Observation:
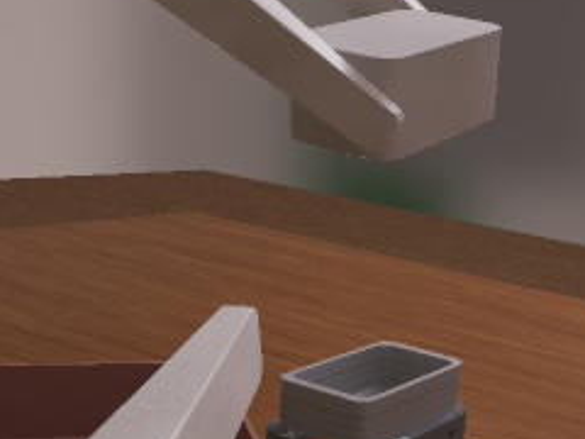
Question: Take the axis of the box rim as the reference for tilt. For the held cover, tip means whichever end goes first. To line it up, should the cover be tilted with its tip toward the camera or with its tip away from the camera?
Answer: Tilt it 13° with its tip toward the camera.

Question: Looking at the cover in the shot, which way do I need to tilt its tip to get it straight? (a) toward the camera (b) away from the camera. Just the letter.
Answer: a

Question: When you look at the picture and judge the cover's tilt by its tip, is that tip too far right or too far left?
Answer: The tip is too far right.
